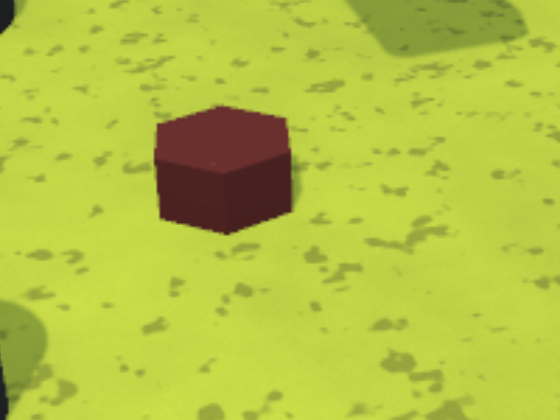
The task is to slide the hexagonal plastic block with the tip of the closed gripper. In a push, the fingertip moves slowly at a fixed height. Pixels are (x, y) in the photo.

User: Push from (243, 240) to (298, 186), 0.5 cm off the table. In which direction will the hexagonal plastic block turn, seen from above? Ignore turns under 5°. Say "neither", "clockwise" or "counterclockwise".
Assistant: counterclockwise
